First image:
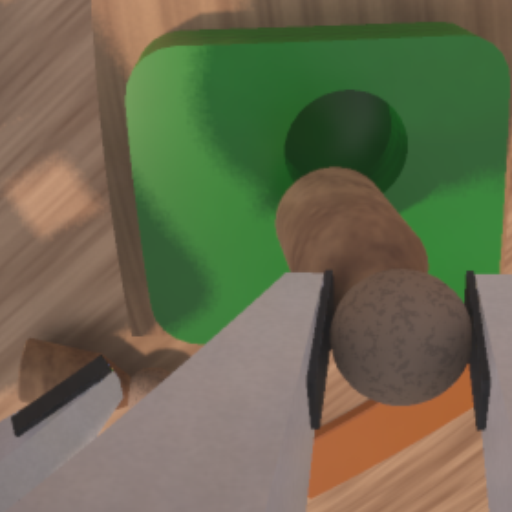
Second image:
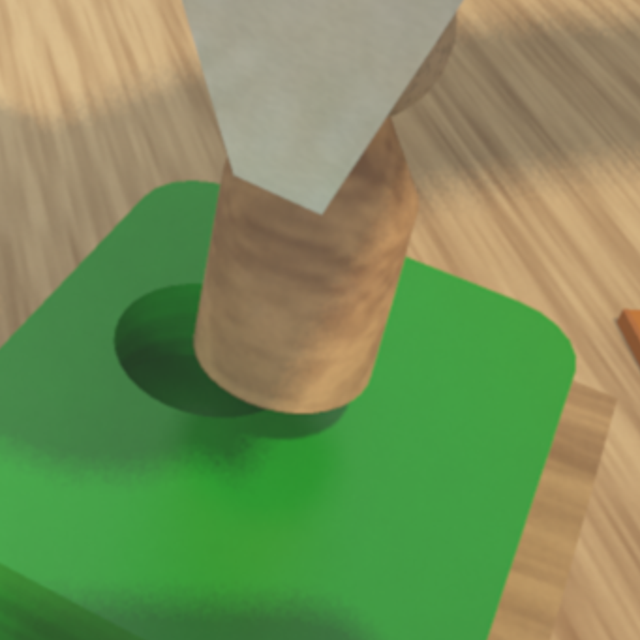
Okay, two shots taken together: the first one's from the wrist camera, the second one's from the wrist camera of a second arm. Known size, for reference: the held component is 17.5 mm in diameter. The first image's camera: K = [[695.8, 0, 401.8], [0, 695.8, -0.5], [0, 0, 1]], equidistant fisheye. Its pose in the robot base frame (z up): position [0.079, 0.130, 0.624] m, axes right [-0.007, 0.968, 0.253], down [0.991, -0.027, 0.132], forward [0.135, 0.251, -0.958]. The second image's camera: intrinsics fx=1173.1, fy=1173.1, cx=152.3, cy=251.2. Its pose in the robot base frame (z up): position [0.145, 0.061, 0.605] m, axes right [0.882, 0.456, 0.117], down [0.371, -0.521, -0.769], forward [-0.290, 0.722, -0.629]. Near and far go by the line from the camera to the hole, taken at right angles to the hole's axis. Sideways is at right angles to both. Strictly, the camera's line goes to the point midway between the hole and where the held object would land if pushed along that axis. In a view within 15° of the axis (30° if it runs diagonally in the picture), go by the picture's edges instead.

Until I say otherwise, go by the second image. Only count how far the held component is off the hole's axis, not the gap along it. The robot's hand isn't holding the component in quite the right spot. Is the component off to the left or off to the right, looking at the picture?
It's off to the right.
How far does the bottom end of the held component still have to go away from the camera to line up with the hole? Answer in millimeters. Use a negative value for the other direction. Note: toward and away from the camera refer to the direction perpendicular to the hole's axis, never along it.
6
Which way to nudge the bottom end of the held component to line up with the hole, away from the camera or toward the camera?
Away
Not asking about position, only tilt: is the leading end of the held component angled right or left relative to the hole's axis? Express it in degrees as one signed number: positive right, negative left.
1
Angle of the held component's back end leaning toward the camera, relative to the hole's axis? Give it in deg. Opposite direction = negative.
-4
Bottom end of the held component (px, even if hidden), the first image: (330, 219)
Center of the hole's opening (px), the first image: (347, 150)
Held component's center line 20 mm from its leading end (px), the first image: (365, 277)
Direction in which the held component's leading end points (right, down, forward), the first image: [-0.31, -0.09, 0.95]
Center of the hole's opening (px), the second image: (208, 346)
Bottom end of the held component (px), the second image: (281, 354)
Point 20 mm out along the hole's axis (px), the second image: (239, 196)
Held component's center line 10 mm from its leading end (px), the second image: (300, 273)
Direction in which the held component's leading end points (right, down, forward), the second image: [-0.11, 0.81, 0.57]
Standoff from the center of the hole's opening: 7 mm
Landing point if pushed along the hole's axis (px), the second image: (269, 402)
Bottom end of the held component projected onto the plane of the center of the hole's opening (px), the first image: (324, 201)
